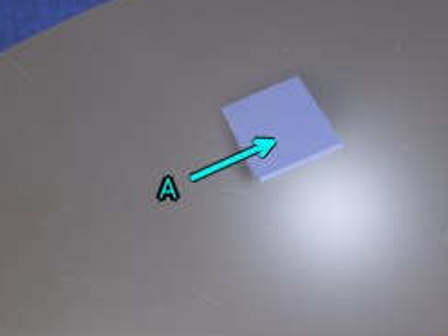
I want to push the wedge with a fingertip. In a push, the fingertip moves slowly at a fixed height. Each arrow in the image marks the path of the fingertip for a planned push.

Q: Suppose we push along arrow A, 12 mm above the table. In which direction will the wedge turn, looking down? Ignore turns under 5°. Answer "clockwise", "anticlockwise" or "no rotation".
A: no rotation
